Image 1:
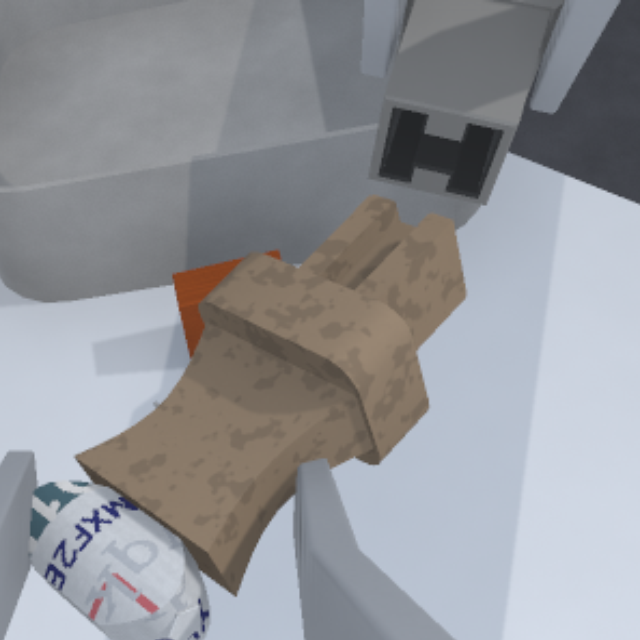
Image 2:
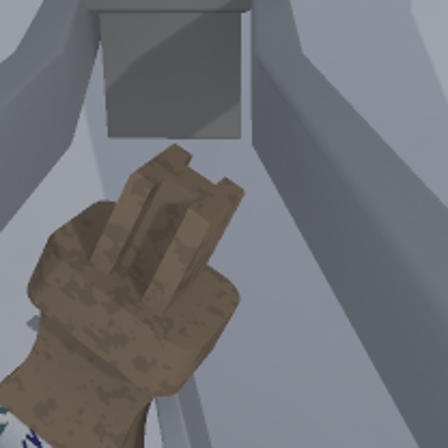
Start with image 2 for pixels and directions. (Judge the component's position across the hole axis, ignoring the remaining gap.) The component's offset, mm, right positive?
1.7 mm

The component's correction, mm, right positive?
-1.7 mm

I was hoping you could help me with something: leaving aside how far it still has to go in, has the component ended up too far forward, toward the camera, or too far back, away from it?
back

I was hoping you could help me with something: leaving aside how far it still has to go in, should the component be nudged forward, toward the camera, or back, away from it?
forward

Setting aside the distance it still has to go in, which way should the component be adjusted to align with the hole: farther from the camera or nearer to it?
Nearer

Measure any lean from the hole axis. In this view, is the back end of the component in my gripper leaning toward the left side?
Yes

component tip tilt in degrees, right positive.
24
